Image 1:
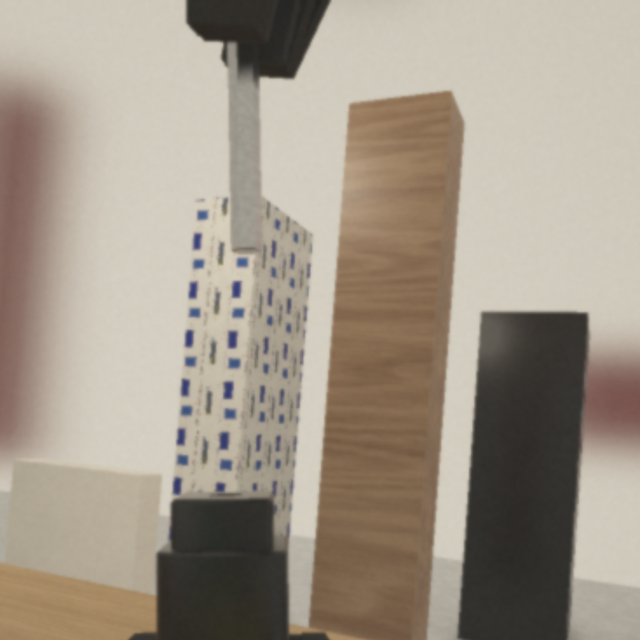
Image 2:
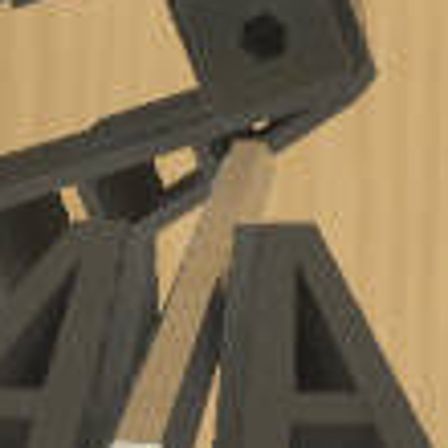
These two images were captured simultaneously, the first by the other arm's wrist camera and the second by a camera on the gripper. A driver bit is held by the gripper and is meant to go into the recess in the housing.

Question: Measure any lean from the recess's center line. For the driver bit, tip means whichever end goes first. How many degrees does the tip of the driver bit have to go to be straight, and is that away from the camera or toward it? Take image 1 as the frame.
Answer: 3.2°, toward the camera

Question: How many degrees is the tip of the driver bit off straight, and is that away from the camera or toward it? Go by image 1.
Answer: 3.2°, away from the camera

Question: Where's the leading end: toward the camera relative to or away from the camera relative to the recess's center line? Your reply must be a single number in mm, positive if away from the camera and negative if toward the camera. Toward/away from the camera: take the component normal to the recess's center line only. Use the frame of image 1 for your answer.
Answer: -1.1

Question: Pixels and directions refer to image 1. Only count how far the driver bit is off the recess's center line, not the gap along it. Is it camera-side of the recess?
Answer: Yes.

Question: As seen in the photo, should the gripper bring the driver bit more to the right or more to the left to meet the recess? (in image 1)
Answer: It should bring it more to the left.

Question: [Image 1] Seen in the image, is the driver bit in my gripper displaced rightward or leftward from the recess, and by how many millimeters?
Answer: Rightward, 2.6 mm

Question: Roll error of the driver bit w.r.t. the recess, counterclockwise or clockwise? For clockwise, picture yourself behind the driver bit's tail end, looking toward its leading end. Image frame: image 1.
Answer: Clockwise
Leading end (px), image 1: [246, 252]
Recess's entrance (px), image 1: [225, 494]
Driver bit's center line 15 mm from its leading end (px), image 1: [244, 116]
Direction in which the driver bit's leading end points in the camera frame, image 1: [0.02, 1.00, 0.01]
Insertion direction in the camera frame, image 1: [0.01, 1.00, -0.05]
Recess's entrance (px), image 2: [263, 37]
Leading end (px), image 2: [249, 164]
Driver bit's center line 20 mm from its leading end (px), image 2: [209, 276]
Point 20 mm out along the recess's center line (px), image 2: [252, 95]
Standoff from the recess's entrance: 26.7 mm
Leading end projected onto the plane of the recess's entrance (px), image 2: [265, 73]
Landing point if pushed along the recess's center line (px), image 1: [249, 495]
